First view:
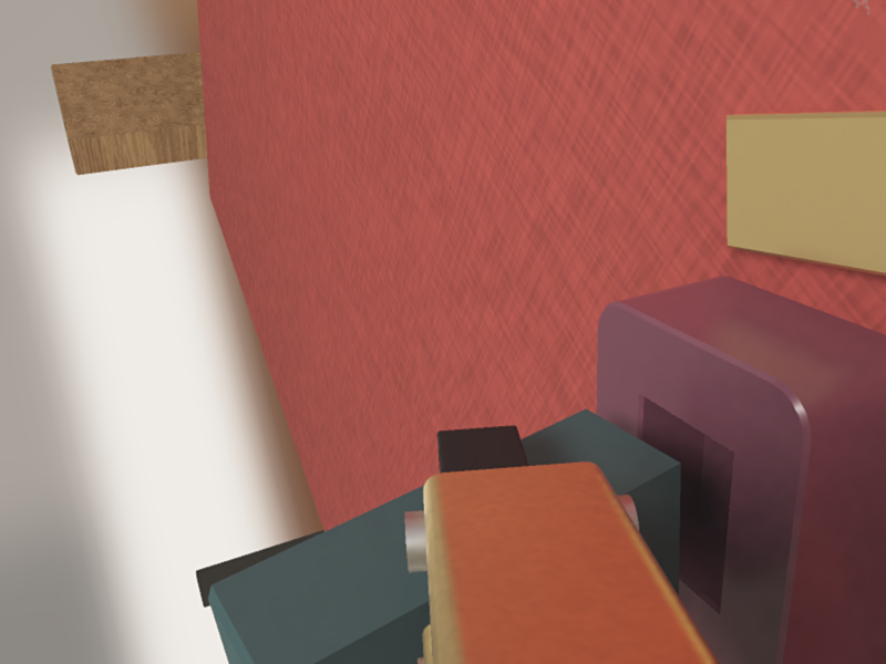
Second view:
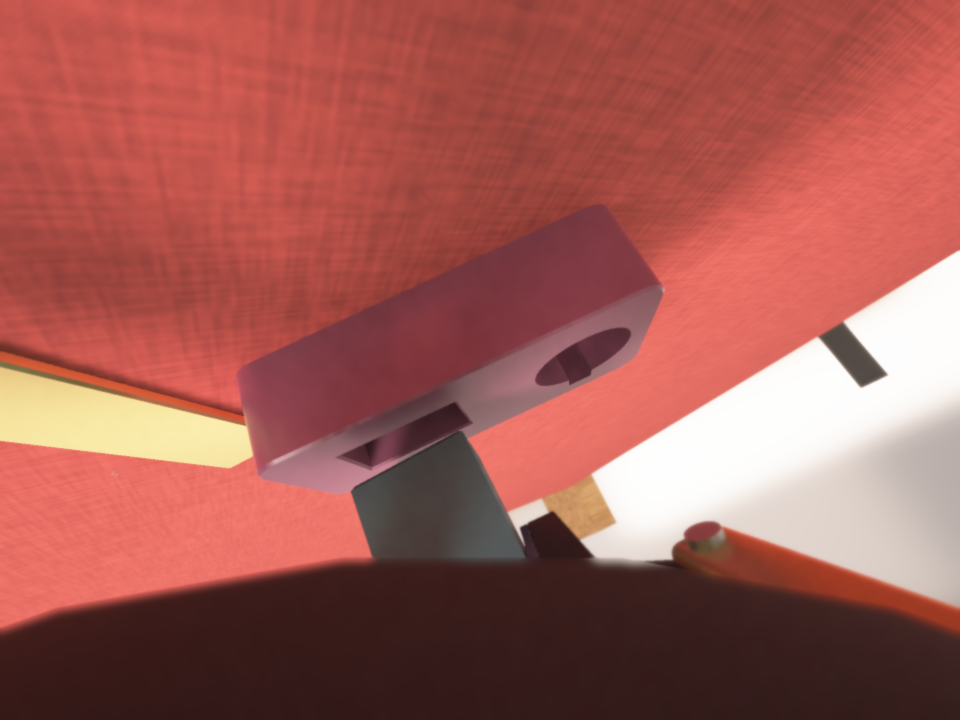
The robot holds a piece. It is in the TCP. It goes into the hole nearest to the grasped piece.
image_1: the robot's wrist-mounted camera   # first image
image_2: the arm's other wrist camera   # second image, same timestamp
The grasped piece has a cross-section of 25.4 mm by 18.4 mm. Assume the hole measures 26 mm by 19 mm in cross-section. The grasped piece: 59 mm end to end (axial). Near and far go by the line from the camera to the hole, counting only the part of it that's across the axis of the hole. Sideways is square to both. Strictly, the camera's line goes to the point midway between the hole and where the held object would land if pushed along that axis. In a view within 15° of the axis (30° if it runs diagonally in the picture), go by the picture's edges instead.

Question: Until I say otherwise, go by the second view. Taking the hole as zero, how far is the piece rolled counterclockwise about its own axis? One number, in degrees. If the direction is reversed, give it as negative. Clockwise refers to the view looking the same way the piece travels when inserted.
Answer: -1
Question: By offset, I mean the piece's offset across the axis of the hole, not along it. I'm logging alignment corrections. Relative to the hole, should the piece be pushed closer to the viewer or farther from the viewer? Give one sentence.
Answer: It should be pushed closer to the viewer.
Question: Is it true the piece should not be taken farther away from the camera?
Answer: Yes
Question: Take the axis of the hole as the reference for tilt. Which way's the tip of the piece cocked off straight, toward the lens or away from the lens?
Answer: Away
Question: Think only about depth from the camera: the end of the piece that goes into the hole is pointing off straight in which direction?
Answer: Away from the camera
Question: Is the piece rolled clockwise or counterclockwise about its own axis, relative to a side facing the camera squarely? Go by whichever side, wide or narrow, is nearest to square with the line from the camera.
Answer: Counterclockwise
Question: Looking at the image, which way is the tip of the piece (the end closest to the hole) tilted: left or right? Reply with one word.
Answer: left
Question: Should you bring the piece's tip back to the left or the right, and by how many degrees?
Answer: The right, 2°
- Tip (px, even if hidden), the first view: (636, 504)
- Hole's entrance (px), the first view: (678, 500)
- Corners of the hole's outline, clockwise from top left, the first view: (640, 397), (730, 454), (717, 609), (635, 538)
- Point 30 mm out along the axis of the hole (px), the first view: (500, 565)
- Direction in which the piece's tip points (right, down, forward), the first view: [0.84, -0.32, 0.44]
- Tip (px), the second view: (419, 468)
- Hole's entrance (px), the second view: (410, 438)
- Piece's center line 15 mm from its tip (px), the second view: (446, 532)
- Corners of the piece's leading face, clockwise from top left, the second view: (354, 486), (457, 430), (473, 454), (384, 502)
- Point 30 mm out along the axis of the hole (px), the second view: (461, 575)
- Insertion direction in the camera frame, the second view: [-0.39, -0.84, 0.38]
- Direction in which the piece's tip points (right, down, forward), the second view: [-0.43, -0.75, 0.50]
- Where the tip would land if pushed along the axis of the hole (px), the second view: (408, 441)
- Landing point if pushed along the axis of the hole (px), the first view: (672, 491)
